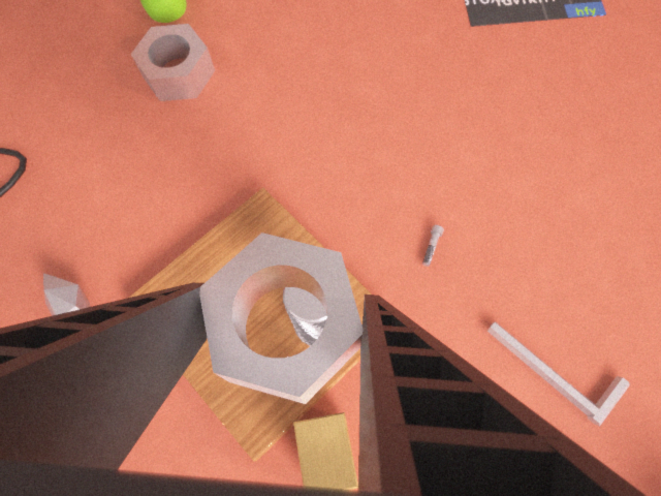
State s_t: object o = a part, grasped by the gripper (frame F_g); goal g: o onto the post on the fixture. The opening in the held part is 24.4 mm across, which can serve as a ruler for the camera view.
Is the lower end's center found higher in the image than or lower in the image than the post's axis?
lower
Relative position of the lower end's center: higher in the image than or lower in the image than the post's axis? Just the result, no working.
lower
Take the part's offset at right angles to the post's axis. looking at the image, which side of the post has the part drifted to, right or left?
left
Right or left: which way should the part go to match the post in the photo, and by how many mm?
Right, 4.3 mm
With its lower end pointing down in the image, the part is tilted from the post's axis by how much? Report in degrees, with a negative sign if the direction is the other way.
0
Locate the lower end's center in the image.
[287, 327]
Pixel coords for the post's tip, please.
[312, 292]
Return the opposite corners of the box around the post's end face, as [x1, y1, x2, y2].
[284, 266, 340, 319]
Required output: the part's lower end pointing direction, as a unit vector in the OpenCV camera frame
[0.02, 0.37, 0.93]
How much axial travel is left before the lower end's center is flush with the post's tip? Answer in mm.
44.9 mm
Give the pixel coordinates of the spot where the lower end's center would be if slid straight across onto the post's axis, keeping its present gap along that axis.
[303, 251]
